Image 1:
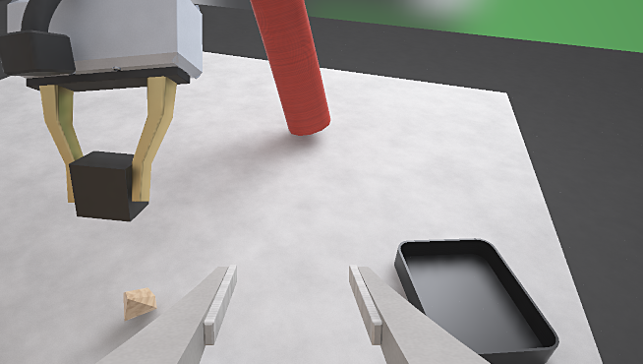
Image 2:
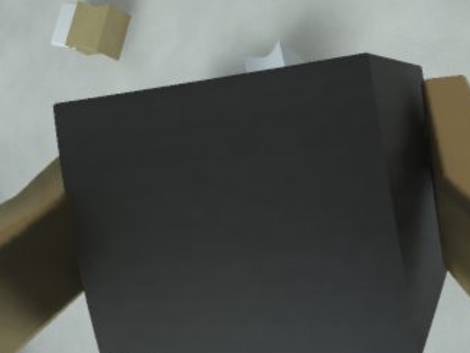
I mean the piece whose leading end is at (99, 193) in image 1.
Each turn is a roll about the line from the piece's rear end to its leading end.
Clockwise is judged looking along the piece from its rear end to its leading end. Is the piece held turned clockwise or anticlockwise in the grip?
anticlockwise
